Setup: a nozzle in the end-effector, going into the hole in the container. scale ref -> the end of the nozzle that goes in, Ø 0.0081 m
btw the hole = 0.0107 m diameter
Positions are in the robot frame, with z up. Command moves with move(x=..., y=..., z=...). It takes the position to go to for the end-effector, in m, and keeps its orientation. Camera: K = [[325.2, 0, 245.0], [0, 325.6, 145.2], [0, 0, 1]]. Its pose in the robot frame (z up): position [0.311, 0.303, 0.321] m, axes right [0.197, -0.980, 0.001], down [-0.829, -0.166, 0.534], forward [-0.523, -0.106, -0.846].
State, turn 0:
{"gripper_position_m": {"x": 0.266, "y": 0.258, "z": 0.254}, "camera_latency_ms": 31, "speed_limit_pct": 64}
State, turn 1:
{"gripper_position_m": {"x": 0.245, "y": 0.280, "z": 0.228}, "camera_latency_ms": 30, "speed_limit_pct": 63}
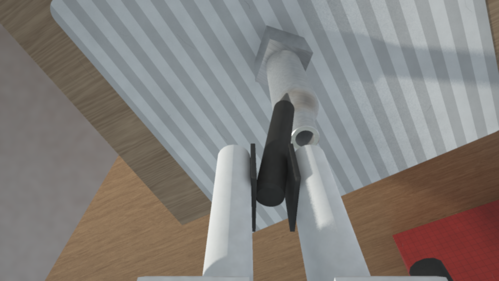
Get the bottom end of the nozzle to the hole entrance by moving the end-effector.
move(x=0.222, y=0.263, z=0.228)
